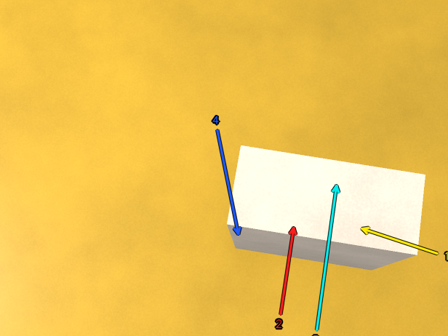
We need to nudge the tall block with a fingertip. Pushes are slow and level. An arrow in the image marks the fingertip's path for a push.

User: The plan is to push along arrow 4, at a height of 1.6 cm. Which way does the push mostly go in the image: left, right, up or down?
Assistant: down

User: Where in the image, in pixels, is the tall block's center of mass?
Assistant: (315, 217)

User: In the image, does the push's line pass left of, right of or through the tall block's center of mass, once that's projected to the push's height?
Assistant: Left of it

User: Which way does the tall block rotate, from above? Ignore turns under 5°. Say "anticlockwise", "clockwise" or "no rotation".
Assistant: anticlockwise
